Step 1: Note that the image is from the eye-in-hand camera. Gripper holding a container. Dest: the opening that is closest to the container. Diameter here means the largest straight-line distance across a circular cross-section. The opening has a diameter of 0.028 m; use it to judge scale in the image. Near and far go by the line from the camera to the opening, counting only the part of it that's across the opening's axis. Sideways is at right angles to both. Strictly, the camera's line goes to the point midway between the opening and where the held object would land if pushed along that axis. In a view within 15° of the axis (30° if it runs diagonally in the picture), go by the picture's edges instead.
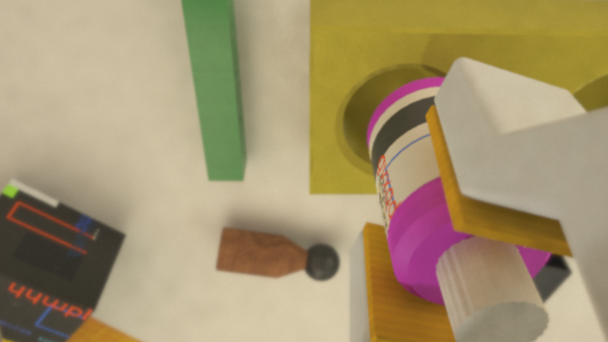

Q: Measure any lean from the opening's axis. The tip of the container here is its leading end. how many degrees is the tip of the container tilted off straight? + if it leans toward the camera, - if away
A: +2°
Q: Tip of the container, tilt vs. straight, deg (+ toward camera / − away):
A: 2°
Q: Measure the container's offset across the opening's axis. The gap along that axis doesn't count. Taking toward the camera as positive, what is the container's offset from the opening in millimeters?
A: 3.5 mm
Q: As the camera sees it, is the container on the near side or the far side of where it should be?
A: the near side
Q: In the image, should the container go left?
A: Yes
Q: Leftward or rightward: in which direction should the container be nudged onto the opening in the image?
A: Leftward
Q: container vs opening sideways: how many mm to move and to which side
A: 5.0 mm, left
